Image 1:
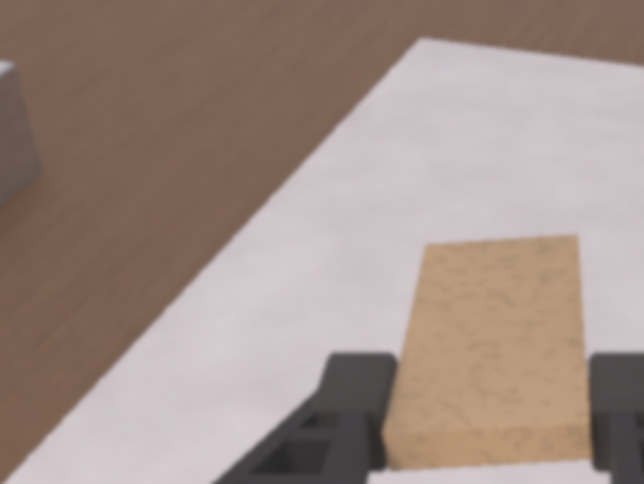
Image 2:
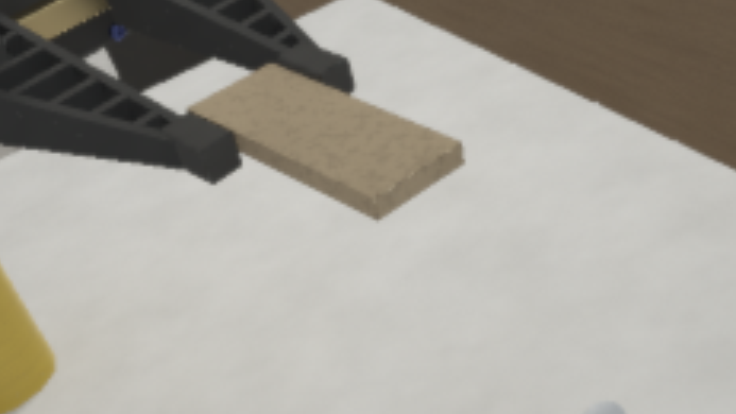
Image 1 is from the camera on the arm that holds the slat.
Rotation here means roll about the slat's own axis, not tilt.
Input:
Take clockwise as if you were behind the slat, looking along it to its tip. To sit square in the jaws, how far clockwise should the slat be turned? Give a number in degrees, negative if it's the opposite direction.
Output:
+4
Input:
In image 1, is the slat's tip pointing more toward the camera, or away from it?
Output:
Away
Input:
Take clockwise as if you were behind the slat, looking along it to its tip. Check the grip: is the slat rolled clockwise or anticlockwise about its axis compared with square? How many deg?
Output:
Anticlockwise, 4 deg
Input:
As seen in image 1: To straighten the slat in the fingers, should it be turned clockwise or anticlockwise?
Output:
Clockwise
